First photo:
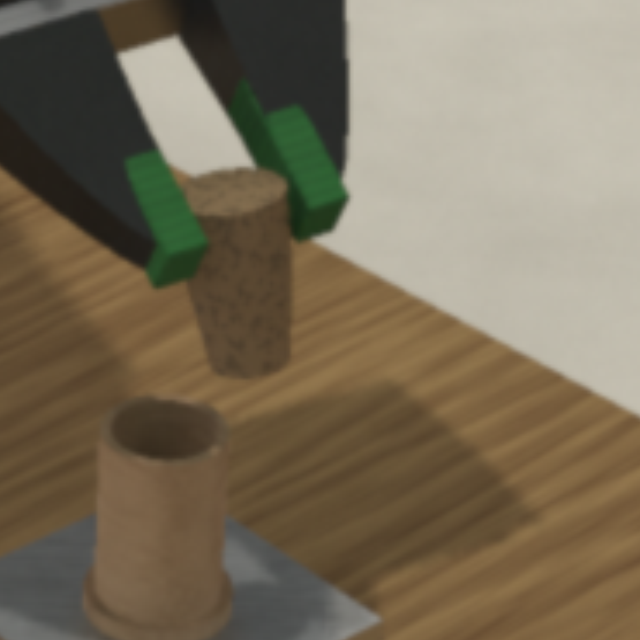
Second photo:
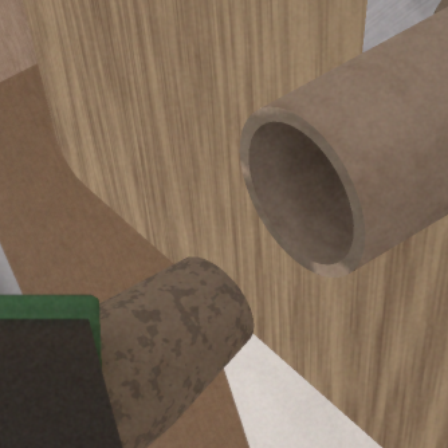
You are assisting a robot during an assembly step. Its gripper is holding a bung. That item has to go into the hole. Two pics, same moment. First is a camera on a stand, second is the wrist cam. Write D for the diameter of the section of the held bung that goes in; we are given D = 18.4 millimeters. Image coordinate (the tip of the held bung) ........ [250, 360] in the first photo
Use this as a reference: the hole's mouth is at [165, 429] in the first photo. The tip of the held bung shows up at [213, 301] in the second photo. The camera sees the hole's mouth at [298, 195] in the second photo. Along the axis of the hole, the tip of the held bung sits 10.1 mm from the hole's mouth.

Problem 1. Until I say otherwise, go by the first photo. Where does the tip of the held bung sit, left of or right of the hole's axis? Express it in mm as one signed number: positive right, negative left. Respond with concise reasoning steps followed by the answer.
Tip at [250, 360], hole at [165, 429]
Gap along the axis ≈ 10.1 mm
Pushed straight in, it lands at [247, 410]
Its miss has a component of 81.2 px right
Scale that way ≈ 5.76 px/mm
Offset = 81.2 / 5.76 = 14.1 mm
Final answer: 14.1
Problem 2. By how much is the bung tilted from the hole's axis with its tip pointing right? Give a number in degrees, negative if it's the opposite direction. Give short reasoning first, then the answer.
Tip at [250, 360]
30 mm back along its center line: [230, 202]
If it were straight, that would be at [258, 209]
The difference has a component of 27.9 px left
At about 5.9 px/mm, that's 27.9 / 5.9 = 4.7 mm
Its rear end leans asin(4.7 / 30) = 9° that way, so its tip points right
Final answer: 9
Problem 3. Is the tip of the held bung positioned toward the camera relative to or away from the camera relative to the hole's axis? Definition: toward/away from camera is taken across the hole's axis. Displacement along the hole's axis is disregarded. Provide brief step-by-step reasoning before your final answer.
The first photo: tip at [250, 360], hole at [165, 429]
The second photo: tip at [213, 301], hole at [298, 195]
Let g be the gap along the axis, d the offset away from the first photo's camera, and s the offset to the right in the first photo
s ≈ 14.1 mm
In the first photo it looks 12.5 mm out along the axis: 0.84 g + 0.55 d - 0.01 s = 12.5
In the second photo it looks 6.8 mm across the axis (down is positive): 1.0 d - 0.05 s = 6.8
Solving: g = 10.1 mm, d = 7.5 mm
Final answer: Away
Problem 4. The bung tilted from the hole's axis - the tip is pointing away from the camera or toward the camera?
Toward
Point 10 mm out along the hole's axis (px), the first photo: [167, 380]
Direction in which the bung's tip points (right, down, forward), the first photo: [0.14, 0.91, 0.39]
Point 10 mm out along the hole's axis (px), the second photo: [230, 233]
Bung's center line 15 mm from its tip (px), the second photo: [133, 364]
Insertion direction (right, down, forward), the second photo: [0.85, -0.49, 0.18]
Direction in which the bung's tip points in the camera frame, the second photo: [0.76, -0.56, 0.33]
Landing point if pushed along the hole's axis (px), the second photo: [274, 265]
